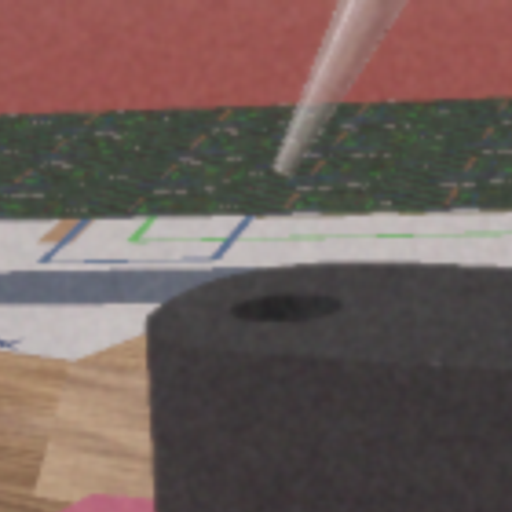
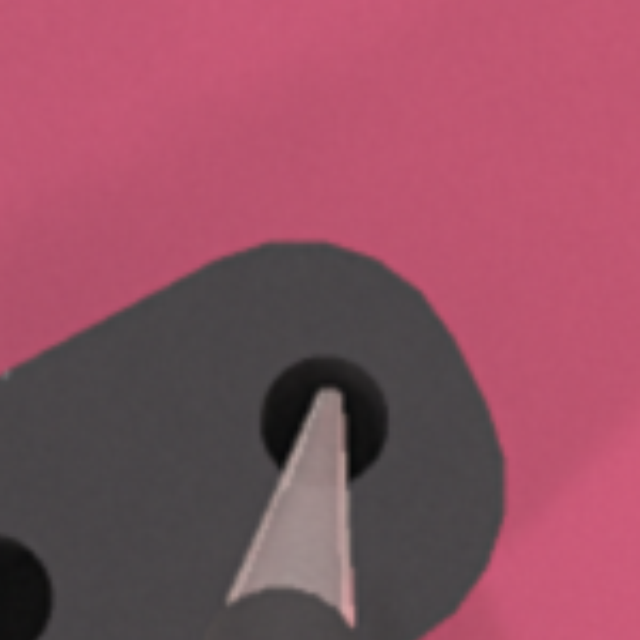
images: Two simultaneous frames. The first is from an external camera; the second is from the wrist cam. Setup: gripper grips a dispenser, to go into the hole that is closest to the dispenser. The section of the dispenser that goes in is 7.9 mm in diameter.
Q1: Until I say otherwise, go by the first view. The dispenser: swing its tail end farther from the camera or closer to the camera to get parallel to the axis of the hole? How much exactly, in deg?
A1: Closer, 17°

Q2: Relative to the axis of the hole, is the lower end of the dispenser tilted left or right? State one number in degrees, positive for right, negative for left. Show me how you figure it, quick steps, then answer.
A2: Lower end at x=281, y=173
10 mm back along its center line: x=343, y=54
If it were straight, that would be at x=277, y=41
The difference has a component of 66.1 px right
At about 13.15 px/mm, that's 66.1 / 13.15 = 5.0 mm
Its tail end leans asin(5.0 / 10) = 30° that way, so its lower end points left
=> -30
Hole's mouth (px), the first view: x=286, y=308
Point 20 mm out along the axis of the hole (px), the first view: x=277, y=49
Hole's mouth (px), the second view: x=324, y=421
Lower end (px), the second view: x=329, y=400
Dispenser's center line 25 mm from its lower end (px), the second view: x=293, y=595
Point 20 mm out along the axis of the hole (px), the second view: x=334, y=379
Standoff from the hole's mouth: 10.6 mm
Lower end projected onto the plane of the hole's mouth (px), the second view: x=324, y=421
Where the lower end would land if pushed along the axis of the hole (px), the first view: x=285, y=308

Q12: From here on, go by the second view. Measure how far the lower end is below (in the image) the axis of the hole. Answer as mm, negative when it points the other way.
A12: 0.0

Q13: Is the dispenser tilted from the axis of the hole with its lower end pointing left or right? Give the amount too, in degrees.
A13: Right, 6°

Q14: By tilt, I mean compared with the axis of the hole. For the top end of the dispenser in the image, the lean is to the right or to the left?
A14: left
